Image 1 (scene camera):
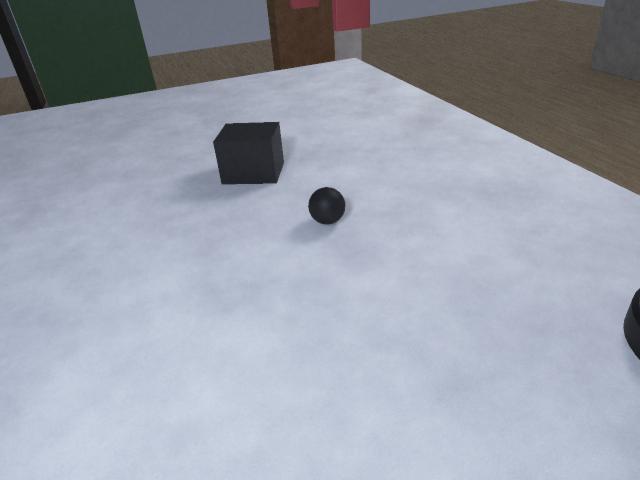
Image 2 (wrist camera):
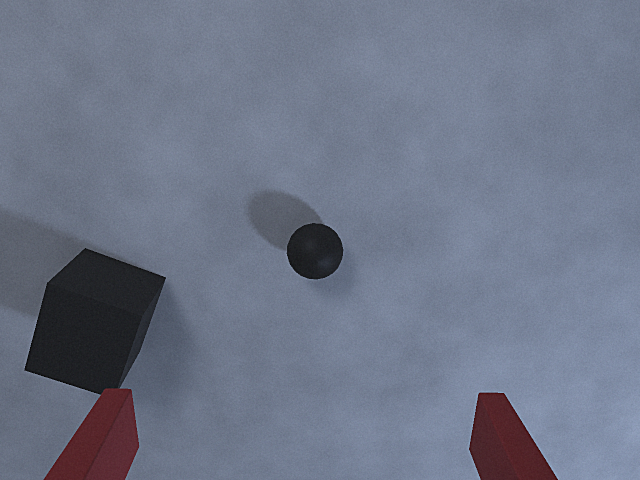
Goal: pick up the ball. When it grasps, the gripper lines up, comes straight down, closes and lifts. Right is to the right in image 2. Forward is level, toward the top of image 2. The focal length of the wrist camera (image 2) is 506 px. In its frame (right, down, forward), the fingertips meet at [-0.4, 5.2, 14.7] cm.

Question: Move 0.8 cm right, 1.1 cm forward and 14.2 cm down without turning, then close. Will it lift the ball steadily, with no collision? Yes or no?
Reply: No

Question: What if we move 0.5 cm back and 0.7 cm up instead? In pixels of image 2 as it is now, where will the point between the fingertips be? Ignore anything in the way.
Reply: [305, 453]

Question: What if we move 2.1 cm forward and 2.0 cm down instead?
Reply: [305, 323]

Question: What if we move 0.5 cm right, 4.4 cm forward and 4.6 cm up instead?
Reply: [330, 403]

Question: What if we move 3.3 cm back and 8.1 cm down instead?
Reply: [308, 355]

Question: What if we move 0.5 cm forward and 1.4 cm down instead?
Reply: [306, 377]

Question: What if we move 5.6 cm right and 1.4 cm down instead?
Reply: [481, 387]

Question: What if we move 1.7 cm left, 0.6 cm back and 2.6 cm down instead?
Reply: [257, 382]
